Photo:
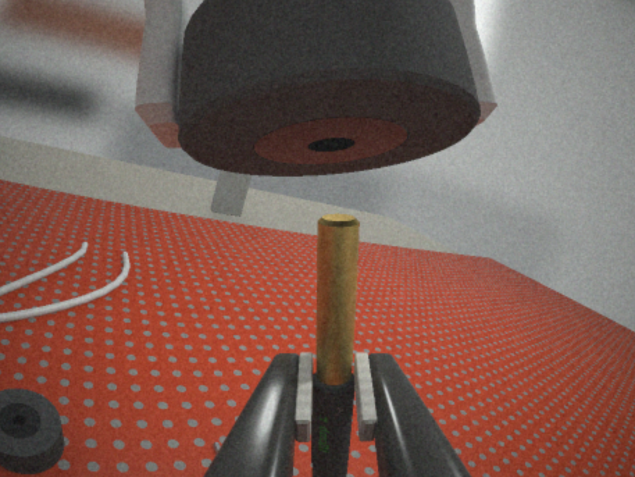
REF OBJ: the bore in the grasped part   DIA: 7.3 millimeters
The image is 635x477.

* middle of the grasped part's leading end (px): (331, 145)
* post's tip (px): (338, 217)
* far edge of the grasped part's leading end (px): (335, 174)
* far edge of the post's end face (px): (338, 213)
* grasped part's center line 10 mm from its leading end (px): (325, 86)
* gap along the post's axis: 11.2 mm
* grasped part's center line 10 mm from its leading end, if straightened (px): (332, 79)
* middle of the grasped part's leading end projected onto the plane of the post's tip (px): (330, 217)
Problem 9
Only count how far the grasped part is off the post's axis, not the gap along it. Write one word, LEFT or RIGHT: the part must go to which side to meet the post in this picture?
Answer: RIGHT
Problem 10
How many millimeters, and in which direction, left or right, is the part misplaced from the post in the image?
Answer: 1.3 mm, left
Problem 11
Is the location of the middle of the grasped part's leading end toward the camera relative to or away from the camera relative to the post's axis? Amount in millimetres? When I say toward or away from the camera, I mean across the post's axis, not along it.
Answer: toward, 0.2 mm
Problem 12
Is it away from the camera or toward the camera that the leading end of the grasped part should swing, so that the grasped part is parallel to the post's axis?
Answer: away
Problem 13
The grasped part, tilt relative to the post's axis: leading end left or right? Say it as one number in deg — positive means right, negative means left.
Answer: 6
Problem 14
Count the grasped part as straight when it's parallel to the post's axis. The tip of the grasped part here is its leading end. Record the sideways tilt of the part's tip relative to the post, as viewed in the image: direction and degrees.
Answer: Right, 6°
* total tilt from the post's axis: 19 degrees
